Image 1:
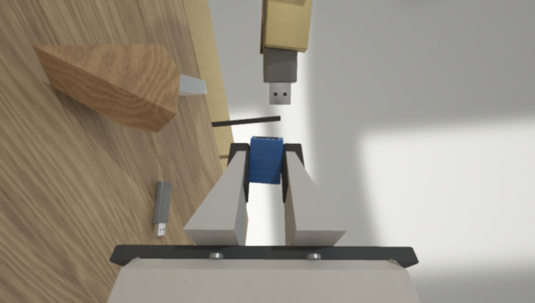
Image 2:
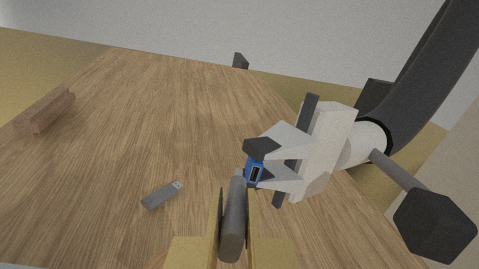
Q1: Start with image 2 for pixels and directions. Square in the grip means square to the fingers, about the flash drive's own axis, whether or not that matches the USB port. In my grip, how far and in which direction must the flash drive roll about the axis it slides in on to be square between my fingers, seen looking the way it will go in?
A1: 12° counterclockwise
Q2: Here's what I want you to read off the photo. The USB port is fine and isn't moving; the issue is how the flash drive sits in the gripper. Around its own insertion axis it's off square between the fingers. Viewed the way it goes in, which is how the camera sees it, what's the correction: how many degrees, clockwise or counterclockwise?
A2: 12 degrees counterclockwise
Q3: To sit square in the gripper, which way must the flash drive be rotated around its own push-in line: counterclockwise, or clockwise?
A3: It must be rotated counterclockwise, by 12 degrees.
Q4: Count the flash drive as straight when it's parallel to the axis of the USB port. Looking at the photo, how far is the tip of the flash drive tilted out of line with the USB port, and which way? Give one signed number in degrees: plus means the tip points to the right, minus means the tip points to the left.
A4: 2°
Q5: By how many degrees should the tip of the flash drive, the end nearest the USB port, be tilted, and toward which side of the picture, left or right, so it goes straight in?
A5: 2° to the left
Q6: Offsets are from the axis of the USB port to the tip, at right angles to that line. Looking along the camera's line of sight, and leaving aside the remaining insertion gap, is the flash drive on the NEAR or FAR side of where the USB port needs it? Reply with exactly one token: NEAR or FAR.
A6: NEAR
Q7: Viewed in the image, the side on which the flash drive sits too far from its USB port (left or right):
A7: Left
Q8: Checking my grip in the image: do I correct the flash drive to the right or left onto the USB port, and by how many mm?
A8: Right, 12 mm
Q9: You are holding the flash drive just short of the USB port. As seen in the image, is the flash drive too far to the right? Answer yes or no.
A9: No
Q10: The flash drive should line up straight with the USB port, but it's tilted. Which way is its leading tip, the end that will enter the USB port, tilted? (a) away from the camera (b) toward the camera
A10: b
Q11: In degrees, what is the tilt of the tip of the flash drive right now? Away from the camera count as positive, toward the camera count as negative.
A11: -3°
